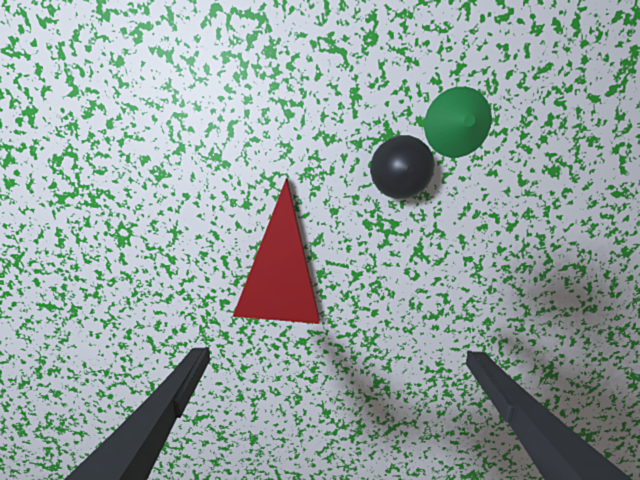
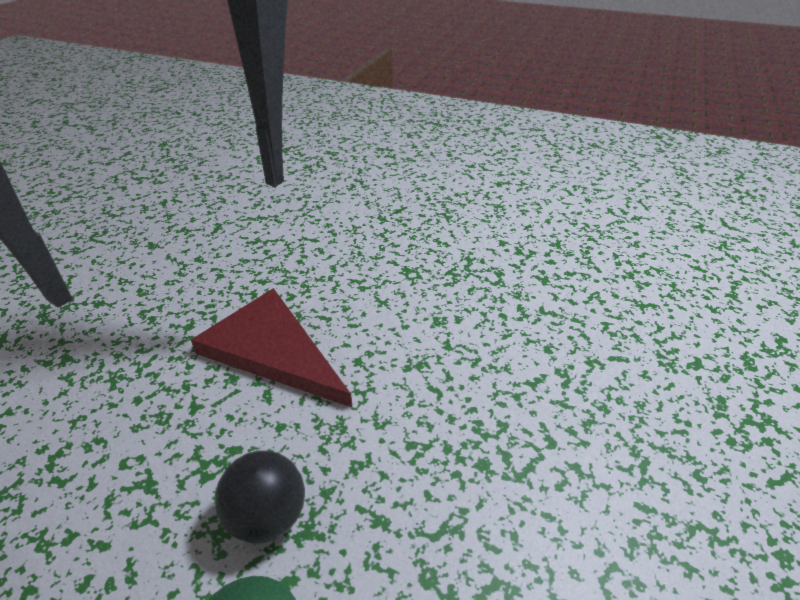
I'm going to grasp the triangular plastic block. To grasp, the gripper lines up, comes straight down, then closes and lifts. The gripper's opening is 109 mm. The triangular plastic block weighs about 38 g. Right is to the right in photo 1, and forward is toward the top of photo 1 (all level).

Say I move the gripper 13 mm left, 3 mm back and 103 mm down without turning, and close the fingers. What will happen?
It's held firmly, and lifts cleanly.

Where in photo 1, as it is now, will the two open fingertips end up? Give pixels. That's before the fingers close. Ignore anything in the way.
(238, 271) and (386, 273)

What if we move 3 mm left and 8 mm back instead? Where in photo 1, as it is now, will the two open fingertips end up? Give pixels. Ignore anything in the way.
(205, 370) and (457, 373)

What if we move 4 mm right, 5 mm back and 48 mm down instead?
(246, 310) and (435, 313)
